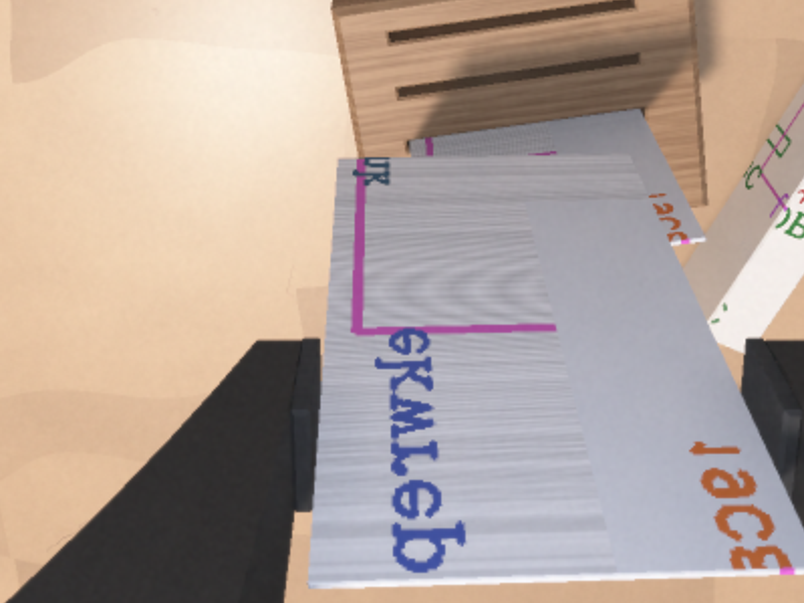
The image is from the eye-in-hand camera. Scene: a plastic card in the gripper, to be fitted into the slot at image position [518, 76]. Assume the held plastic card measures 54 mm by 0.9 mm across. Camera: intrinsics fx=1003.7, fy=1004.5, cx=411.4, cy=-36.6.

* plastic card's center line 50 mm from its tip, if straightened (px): (511, 332)
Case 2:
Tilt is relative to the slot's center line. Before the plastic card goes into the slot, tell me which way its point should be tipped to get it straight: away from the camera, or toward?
Away
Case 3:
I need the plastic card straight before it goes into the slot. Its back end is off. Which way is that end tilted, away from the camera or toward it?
Away from the camera.
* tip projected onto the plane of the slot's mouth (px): (469, 64)
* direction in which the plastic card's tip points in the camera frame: [-0.03, -0.33, 0.94]
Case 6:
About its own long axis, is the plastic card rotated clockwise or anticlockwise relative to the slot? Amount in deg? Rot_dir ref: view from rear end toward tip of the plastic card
clockwise, 9°
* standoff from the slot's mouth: 44 mm
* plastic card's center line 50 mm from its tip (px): (520, 342)
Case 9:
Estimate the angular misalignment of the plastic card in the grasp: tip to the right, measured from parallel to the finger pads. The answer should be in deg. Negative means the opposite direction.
-2
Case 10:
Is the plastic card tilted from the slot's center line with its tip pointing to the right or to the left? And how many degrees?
left, 1°
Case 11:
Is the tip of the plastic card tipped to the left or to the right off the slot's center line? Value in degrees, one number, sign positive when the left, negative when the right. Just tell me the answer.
+1
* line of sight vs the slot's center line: 25°
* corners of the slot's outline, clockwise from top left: (397, 88), (640, 54), (640, 64), (399, 98)
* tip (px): (483, 157)
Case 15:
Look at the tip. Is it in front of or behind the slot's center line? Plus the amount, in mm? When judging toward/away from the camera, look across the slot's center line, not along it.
in front, 5 mm
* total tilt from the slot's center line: 2°
